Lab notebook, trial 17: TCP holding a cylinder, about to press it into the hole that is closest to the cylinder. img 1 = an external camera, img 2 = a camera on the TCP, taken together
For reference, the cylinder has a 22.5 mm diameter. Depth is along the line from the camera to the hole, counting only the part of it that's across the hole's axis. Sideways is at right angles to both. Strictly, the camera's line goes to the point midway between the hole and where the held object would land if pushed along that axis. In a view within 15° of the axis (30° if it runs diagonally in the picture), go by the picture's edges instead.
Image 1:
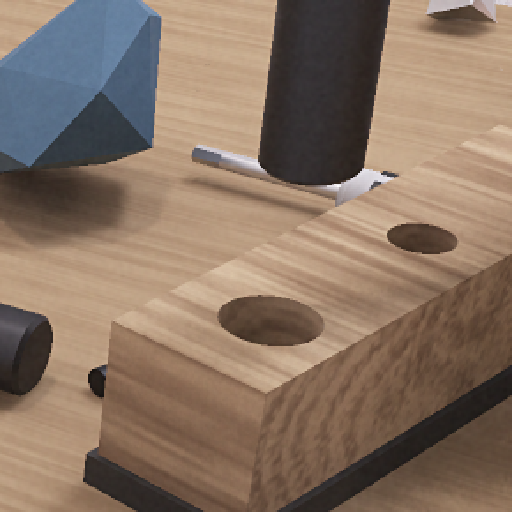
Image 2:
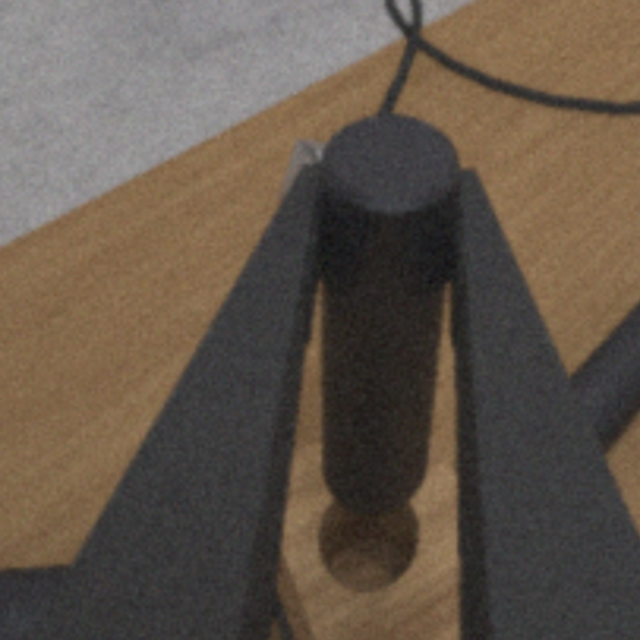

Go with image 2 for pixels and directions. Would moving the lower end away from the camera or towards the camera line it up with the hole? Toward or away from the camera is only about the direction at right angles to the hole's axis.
Away
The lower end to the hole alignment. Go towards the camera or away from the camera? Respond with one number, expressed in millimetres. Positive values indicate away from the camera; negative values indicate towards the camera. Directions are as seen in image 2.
4
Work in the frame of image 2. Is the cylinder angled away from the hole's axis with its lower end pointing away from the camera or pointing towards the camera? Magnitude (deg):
Towards, 0.8°
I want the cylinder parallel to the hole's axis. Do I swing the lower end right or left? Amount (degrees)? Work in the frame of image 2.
Right, 1.5°
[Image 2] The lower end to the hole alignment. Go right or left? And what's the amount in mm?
Left, 1 mm
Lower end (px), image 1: x=309, y=167
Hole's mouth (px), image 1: x=270, y=320
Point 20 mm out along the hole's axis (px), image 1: x=283, y=243
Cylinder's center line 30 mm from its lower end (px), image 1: x=328, y=37
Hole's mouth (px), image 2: x=369, y=534
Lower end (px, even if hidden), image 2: x=374, y=462
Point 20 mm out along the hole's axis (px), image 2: x=369, y=488
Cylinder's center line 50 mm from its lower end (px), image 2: x=383, y=303
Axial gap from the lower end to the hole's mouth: 38 mm
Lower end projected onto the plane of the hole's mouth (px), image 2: x=374, y=553
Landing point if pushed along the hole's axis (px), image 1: x=284, y=315
